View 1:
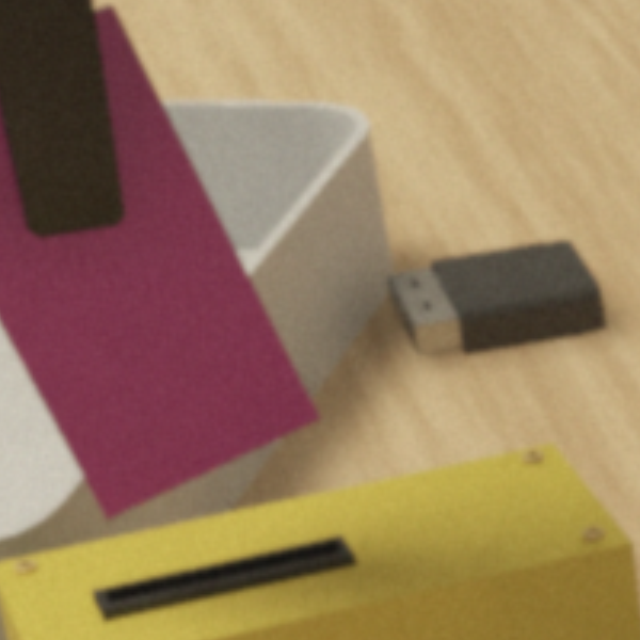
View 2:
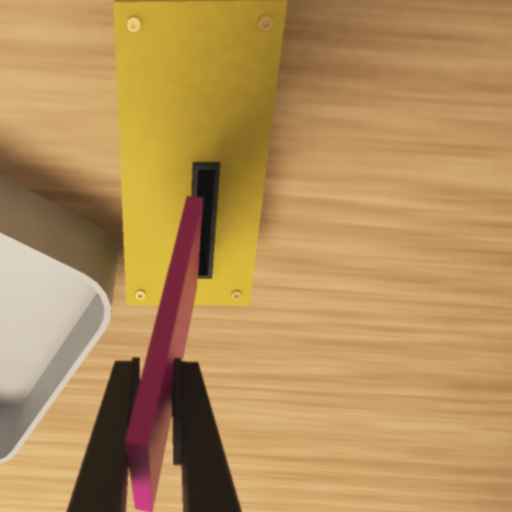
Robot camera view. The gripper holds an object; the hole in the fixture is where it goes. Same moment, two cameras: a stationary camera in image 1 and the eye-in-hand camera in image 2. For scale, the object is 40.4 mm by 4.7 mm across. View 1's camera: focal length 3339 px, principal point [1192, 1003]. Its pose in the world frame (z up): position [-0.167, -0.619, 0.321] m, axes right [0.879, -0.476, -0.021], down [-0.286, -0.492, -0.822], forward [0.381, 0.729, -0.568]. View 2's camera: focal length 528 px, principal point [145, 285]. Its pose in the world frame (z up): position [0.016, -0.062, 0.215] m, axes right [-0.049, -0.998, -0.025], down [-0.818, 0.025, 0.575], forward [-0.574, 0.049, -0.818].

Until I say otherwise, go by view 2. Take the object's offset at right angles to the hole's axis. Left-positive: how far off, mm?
4.3 mm
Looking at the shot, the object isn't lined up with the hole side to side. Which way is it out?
Left
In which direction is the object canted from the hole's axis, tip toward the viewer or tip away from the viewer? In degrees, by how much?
toward, 12.8 degrees
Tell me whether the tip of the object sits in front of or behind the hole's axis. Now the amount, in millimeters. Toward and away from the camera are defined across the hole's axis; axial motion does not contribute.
in front, 3.0 mm
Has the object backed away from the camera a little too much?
No
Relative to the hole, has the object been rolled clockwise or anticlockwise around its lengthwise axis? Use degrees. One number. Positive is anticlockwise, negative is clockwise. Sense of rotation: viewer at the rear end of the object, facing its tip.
-0.7
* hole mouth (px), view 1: [224, 570]
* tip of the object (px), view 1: [212, 466]
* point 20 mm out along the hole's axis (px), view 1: [202, 466]
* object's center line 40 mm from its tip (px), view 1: [102, 254]
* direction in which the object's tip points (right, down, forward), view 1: [0.32, 0.81, 0.49]
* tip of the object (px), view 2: [192, 246]
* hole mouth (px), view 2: [203, 226]
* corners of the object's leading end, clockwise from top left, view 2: [186, 195], [203, 197], [197, 288], [183, 286]
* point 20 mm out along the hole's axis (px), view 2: [207, 257]
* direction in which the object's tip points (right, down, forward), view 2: [0.21, -0.75, 0.63]
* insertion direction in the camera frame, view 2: [0.03, -0.58, 0.82]
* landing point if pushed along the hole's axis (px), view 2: [189, 219]
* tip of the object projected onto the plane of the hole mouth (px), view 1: [231, 557]
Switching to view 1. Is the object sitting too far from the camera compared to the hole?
Yes
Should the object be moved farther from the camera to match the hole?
No
